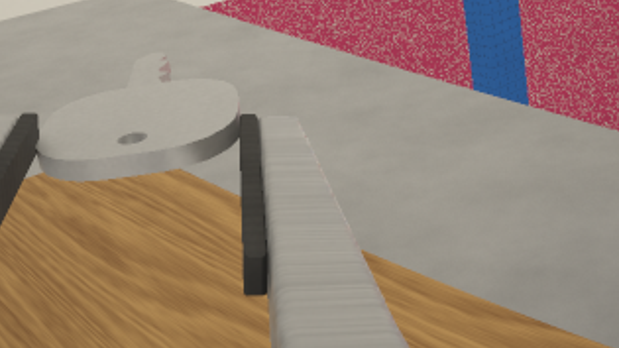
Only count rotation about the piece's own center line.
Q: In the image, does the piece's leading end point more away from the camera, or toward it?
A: Away

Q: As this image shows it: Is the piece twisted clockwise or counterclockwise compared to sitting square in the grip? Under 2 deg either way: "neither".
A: Counterclockwise

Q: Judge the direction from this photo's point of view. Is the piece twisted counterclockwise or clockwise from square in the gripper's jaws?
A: Counterclockwise

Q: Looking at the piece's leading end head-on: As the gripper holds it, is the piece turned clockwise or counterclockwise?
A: Clockwise
